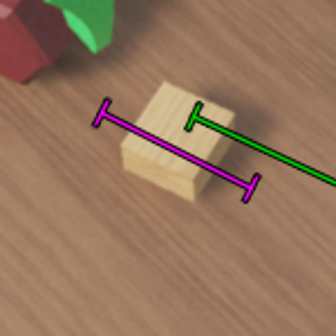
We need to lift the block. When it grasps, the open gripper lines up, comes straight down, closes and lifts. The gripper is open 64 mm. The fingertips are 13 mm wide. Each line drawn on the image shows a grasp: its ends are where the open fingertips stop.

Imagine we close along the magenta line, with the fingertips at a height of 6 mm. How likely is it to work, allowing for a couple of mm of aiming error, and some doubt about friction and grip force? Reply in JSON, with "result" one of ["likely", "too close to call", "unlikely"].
{"result": "likely"}
